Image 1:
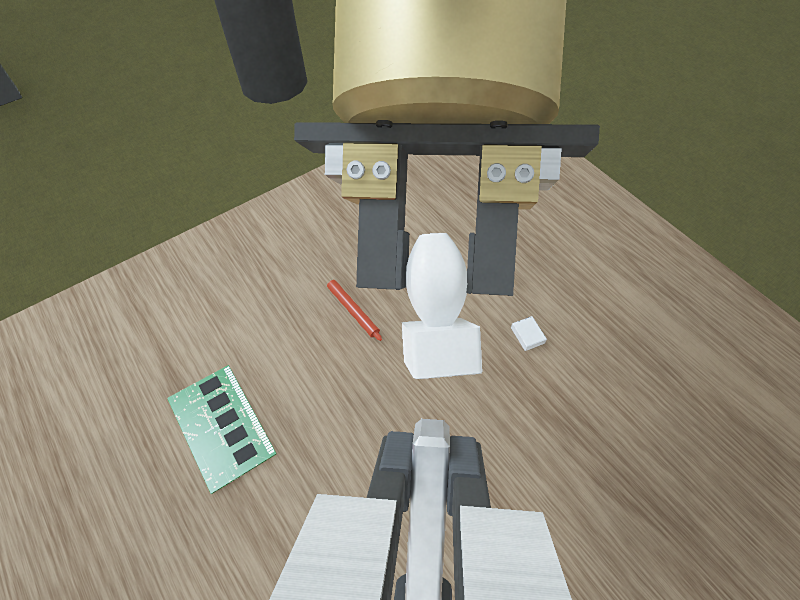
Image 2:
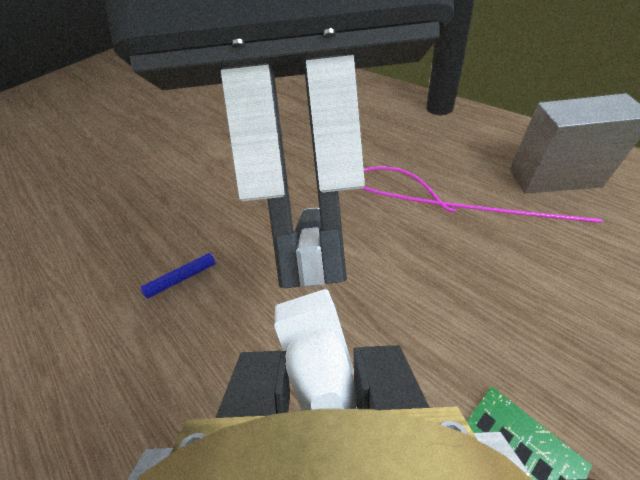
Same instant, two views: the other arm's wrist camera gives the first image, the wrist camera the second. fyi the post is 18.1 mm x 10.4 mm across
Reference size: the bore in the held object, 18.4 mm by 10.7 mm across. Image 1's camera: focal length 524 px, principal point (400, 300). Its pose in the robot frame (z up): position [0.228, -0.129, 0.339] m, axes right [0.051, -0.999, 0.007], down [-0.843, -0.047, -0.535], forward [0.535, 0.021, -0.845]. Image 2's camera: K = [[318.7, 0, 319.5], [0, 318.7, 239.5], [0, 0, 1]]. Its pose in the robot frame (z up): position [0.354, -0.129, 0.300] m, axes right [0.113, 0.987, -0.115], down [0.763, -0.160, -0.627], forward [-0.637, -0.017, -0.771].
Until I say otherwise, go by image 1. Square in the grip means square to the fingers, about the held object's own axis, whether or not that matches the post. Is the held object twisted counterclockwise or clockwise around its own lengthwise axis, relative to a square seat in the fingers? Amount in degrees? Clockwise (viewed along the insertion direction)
14.1 degrees counterclockwise
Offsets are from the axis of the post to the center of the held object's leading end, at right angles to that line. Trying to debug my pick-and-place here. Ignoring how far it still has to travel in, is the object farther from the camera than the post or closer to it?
Farther
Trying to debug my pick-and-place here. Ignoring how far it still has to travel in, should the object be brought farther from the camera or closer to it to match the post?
Closer
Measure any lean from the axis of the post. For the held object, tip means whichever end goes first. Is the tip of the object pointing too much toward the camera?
Yes
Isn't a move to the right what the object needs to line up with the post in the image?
No
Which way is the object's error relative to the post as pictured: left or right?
Right
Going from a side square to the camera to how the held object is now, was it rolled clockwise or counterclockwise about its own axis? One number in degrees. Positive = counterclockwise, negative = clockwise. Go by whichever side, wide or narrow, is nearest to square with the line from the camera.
9.3
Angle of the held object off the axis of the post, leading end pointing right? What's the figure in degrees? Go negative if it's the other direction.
6.4
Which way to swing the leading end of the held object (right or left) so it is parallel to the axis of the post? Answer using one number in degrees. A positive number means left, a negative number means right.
6.4
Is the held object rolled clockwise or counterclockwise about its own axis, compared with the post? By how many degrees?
10.2 degrees counterclockwise
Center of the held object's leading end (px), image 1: (440, 367)
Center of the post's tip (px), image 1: (432, 427)
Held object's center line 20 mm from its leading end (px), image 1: (437, 306)
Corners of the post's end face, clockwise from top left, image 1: (421, 418), (444, 419), (444, 438), (419, 436)
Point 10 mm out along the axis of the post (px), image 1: (433, 394)
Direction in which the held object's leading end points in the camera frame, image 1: [0.06, 1.00, 0.07]
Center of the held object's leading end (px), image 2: (311, 329)
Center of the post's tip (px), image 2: (310, 269)
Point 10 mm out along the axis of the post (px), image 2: (310, 276)
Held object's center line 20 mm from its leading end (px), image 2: (317, 359)
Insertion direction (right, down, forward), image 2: [-0.01, -0.19, 0.98]
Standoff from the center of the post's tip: 12.9 mm
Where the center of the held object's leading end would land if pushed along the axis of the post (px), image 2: (311, 315)
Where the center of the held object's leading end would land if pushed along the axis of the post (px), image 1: (438, 405)
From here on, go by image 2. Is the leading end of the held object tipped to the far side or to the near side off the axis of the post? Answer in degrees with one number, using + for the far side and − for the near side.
-1.5
